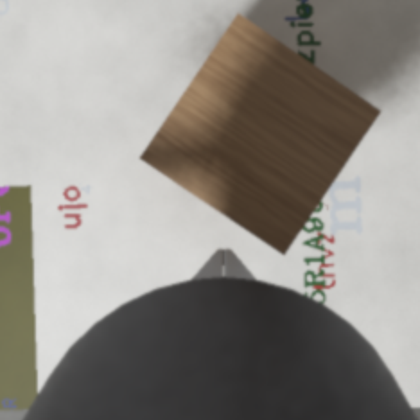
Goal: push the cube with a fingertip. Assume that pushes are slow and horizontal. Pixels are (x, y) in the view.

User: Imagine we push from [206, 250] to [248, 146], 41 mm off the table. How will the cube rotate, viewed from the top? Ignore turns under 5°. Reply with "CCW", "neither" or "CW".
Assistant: neither

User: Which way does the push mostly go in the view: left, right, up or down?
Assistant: up
